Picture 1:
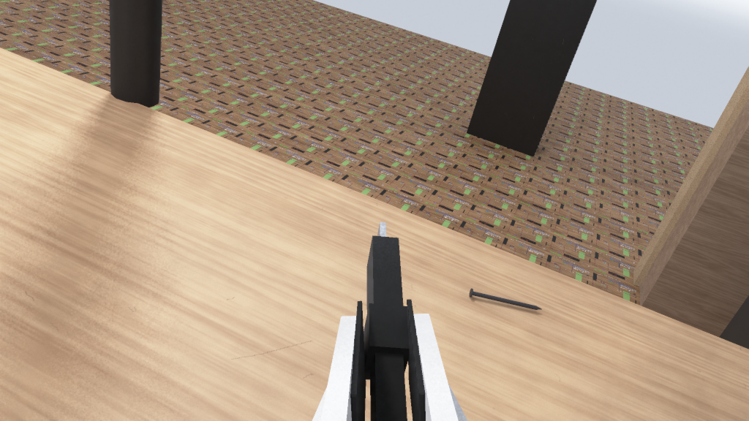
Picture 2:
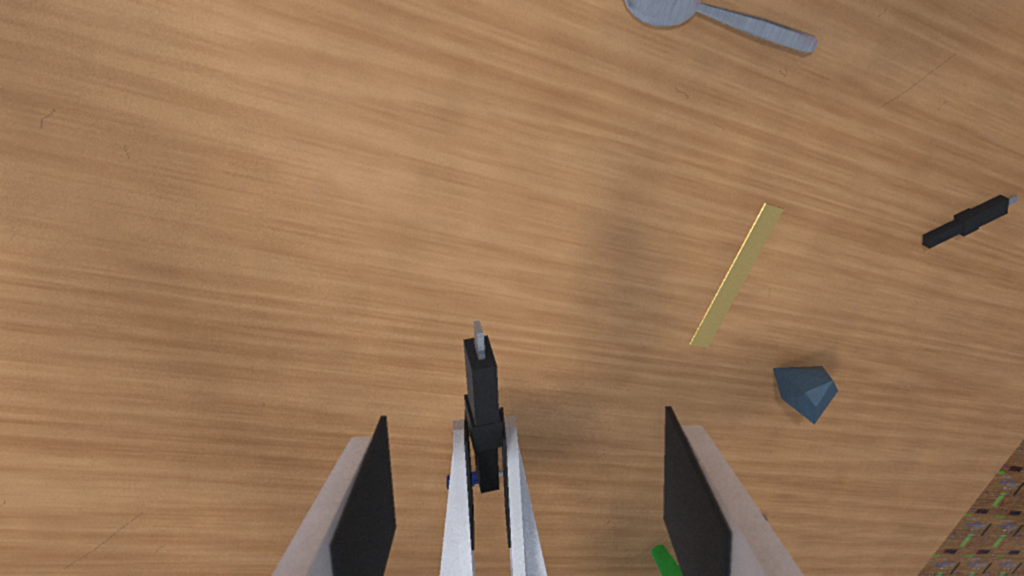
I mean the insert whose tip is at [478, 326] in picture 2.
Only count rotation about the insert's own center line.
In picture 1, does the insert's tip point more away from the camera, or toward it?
away

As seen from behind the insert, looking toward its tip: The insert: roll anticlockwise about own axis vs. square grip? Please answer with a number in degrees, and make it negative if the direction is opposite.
-10
